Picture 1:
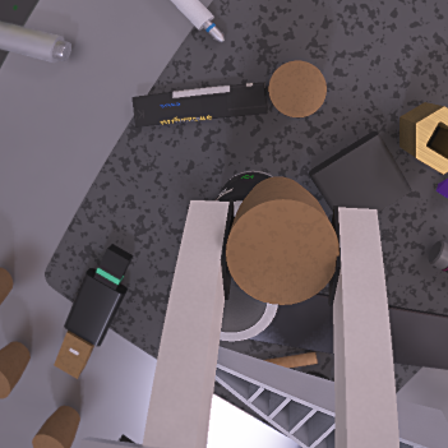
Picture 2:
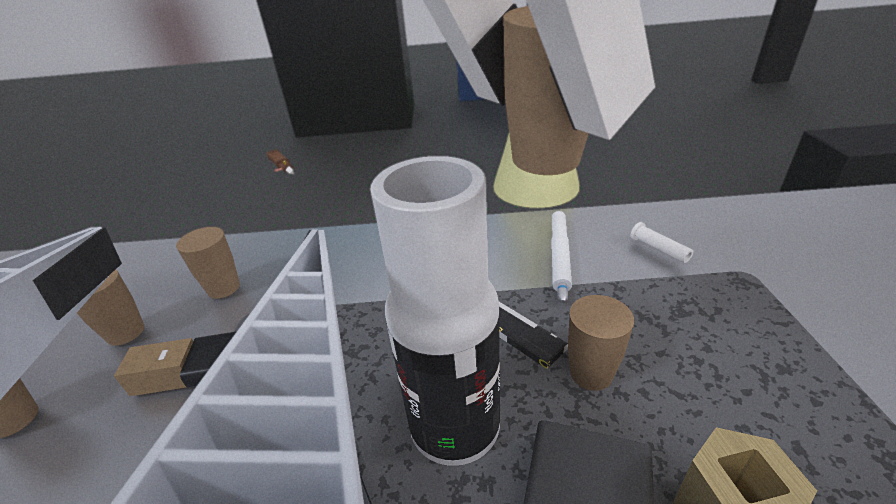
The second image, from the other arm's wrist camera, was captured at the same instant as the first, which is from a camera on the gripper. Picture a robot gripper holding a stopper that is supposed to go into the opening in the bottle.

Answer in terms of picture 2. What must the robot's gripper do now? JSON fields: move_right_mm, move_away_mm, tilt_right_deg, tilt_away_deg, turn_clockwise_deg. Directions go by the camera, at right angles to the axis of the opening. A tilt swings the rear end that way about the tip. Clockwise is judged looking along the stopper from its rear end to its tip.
{"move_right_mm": -31.7, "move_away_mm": -8.1, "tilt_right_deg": -1, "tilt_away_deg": 3, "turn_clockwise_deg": 0}
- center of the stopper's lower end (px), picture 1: x=278, y=207
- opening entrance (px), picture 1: x=228, y=298
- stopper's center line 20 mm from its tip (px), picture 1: x=280, y=230
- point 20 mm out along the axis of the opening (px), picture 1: x=219, y=330
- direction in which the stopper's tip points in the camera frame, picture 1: [-0.04, -0.33, 0.94]
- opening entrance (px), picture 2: x=427, y=180
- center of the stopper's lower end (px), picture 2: x=545, y=158
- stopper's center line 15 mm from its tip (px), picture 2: x=550, y=104
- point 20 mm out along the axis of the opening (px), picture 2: x=419, y=105
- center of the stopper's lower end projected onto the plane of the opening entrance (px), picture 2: x=545, y=161
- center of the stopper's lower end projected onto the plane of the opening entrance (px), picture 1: x=278, y=206
